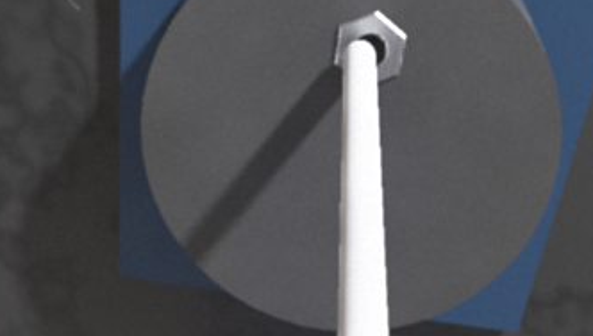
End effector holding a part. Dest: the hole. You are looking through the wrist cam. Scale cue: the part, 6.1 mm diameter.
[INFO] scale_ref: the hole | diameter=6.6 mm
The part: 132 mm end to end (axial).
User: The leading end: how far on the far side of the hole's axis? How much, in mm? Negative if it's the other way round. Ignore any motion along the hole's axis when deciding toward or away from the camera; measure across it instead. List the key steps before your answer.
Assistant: Leading end at x=359, y=56, hole at x=370, y=51
Gap along the axis ≈ 2.7 mm
Pushed straight in, it lands at x=359, y=52
Its miss has a component of 1.3 px to the far side
Scale that way ≈ 5.18 px/mm
Offset = 1.3 / 5.18 = 0.3 mm
Answer: +0.3
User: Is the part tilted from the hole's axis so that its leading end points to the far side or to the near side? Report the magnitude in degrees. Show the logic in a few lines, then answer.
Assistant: Leading end at x=359, y=56
50 mm back along its center line: x=360, y=176
If it were straight, that would be at x=356, y=164
The difference has a component of 11.4 px to the far side
At about 6.08 px/mm, that's 11.4 / 6.08 = 1.9 mm
Its tail end leans asin(1.9 / 50) = 2° that way, so its leading end points to the near side
Answer: 2° to the near side
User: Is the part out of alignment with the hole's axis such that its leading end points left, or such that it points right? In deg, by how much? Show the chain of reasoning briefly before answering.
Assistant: Leading end at x=359, y=56
50 mm back along its center line: x=360, y=176
If it were straight, that would be at x=356, y=164
The difference has a component of 4.8 px right
At about 6.44 px/mm, that's 4.8 / 6.44 = 0.7 mm
Its tail end leans asin(0.7 / 50) = 1° that way, so its leading end points left
Answer: 1° left
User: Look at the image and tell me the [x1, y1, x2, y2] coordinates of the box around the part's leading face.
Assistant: [343, 41, 374, 72]
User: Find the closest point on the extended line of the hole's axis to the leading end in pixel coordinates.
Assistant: x=370, y=55
